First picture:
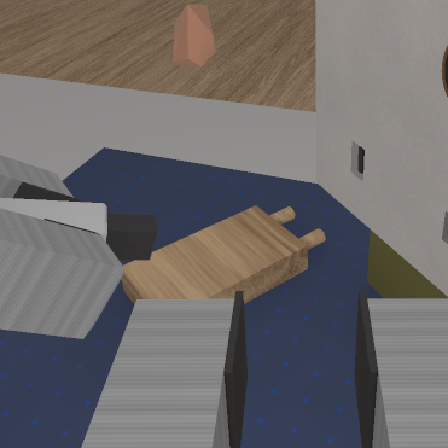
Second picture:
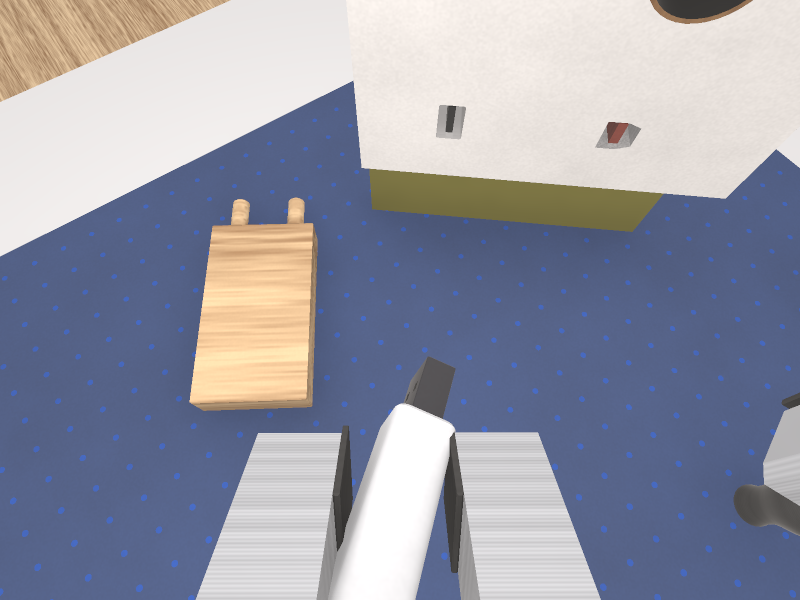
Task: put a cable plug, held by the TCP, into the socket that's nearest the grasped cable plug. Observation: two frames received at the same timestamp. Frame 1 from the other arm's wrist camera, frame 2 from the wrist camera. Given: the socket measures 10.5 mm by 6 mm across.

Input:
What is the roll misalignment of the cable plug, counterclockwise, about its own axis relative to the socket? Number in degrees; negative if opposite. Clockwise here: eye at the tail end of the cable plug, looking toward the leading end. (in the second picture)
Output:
-14
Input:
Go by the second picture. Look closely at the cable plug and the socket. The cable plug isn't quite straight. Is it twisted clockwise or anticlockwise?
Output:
clockwise
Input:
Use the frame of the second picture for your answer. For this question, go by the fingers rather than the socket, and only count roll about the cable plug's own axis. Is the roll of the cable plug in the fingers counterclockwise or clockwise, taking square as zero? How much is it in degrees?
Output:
clockwise, 18°
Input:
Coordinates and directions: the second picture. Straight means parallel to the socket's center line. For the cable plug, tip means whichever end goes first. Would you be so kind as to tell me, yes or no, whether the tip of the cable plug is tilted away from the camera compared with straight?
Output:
Yes
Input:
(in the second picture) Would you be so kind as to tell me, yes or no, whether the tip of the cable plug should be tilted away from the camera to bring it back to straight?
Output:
No
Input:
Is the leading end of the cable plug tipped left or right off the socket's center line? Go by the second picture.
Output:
right
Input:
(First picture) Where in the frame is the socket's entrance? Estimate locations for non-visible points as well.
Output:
(357, 161)
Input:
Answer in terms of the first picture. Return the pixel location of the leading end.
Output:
(153, 237)
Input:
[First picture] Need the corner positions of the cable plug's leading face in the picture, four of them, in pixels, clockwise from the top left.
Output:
(156, 214), (158, 232), (149, 261), (148, 243)
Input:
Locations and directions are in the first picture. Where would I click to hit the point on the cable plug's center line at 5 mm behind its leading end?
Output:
(131, 237)
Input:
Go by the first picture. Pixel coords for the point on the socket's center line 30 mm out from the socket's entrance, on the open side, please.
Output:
(262, 193)
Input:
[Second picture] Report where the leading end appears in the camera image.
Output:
(432, 374)
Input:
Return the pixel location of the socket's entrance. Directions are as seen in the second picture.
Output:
(450, 122)
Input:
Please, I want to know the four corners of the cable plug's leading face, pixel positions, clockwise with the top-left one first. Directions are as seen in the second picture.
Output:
(428, 354), (456, 367), (436, 391), (410, 380)
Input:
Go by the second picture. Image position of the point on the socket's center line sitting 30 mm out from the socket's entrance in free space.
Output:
(442, 233)
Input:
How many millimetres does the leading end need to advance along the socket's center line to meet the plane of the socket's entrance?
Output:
59 mm
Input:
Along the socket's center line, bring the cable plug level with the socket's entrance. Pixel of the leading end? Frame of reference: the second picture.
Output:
(450, 128)
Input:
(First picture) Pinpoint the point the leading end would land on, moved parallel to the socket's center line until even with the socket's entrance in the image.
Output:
(357, 167)
